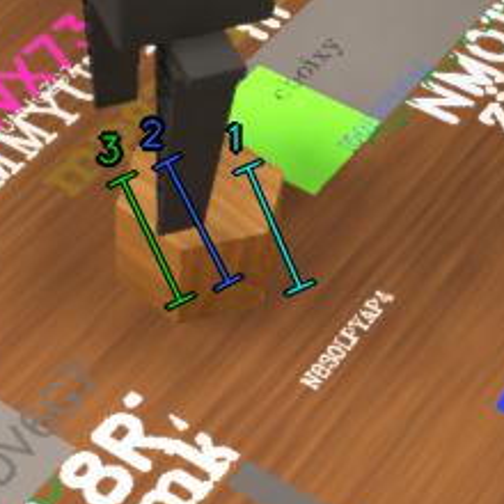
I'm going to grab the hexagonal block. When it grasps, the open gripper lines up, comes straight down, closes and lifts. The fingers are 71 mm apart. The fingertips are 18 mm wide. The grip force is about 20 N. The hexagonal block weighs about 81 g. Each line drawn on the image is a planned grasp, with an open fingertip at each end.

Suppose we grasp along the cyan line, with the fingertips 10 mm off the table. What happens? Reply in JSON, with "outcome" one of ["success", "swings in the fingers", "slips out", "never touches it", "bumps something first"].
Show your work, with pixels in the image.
Open fingertips: [248, 167] and [300, 287]
Way in: clear.
The fingers overlap it by 33 mm from their tips.
They meet a corner or a slope.
That's too steep for friction to hold.
Answer: {"outcome": "slips out"}
